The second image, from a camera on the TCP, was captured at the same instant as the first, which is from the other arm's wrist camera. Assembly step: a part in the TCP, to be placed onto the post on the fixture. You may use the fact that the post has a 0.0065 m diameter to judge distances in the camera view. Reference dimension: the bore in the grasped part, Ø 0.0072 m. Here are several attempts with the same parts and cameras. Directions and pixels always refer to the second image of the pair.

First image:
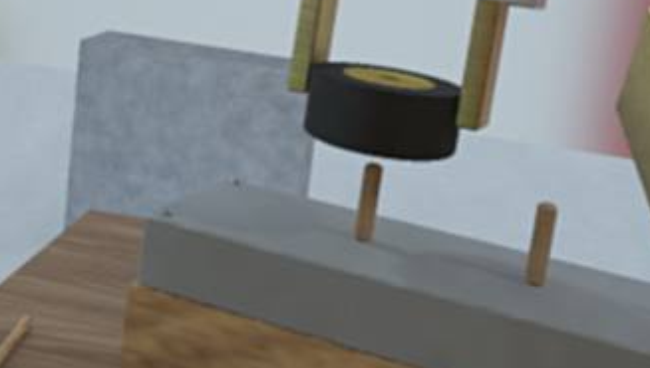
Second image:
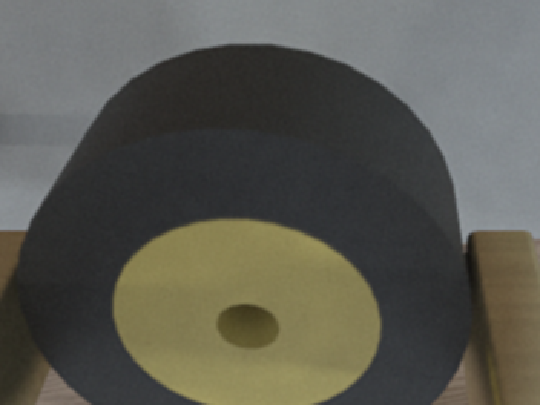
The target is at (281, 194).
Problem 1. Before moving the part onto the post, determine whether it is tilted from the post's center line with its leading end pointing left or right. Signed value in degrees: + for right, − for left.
1
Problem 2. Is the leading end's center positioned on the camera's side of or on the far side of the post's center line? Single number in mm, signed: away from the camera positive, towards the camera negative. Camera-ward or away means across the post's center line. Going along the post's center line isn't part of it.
-2.0
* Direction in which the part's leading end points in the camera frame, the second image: [0.01, -0.62, 0.78]

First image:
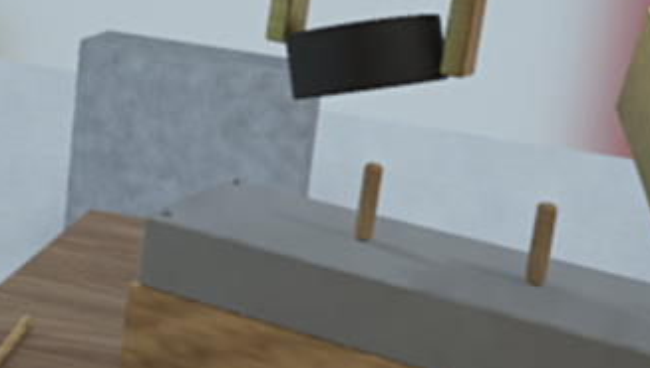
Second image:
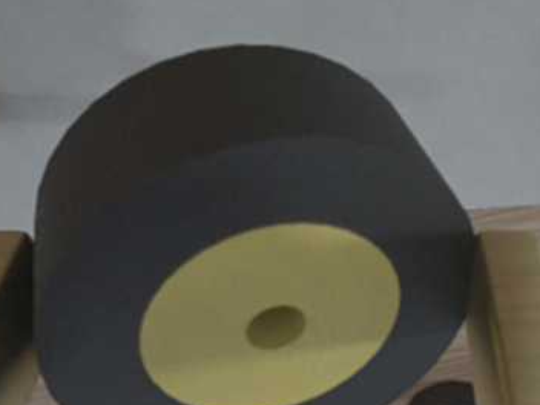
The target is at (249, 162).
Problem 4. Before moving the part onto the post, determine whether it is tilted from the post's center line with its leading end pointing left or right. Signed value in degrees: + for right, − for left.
-18
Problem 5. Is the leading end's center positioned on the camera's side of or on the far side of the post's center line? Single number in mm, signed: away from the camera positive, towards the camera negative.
-8.7
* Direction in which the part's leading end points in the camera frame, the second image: [-0.32, -0.64, 0.70]

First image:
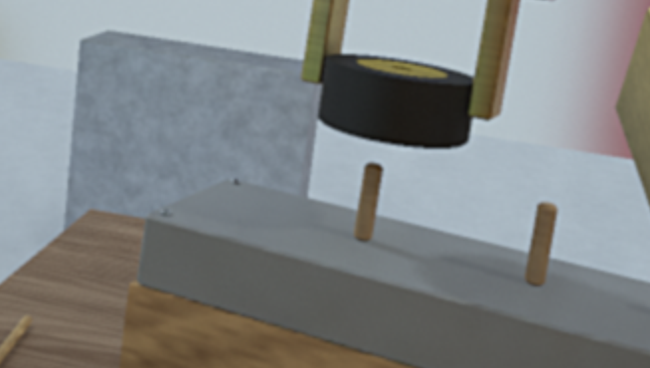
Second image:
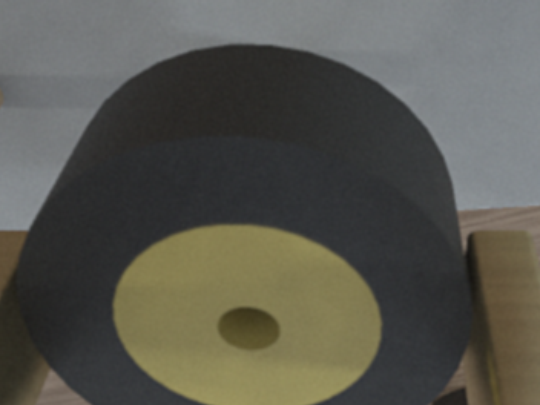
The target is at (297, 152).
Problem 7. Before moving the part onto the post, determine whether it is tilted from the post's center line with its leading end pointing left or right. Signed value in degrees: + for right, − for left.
0
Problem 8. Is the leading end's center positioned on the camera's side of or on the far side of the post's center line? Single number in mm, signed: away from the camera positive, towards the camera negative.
3.1
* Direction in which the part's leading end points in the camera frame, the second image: [0.00, -0.65, 0.76]

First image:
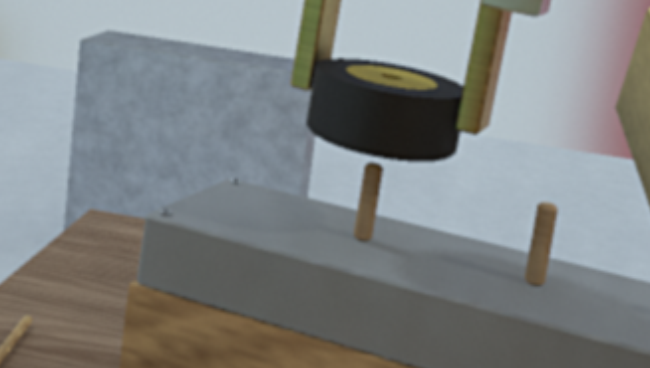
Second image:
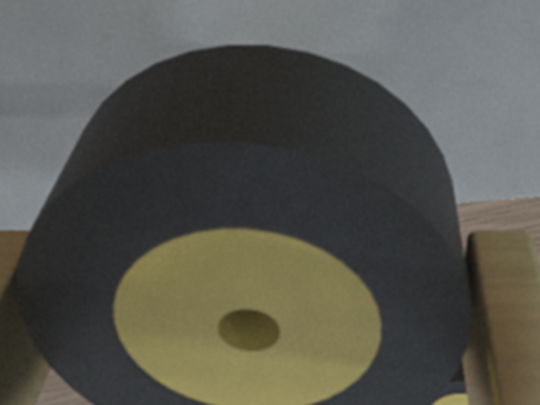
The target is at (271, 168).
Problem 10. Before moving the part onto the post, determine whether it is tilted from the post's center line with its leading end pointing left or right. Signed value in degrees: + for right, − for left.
3
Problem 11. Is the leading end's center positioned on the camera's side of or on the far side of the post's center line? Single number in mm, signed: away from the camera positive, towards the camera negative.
1.2
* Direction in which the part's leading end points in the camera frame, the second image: [0.00, -0.66, 0.75]

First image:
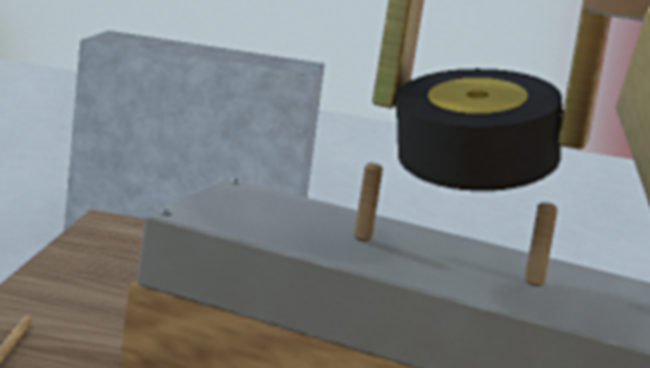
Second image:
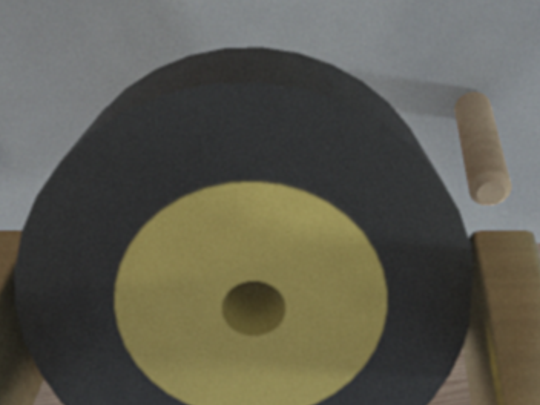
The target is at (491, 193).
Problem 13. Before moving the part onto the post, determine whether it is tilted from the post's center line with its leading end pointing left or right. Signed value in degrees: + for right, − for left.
-7
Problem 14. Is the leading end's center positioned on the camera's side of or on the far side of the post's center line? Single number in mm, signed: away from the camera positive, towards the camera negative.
-2.0
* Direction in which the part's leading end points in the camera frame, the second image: [-0.11, -0.43, 0.90]
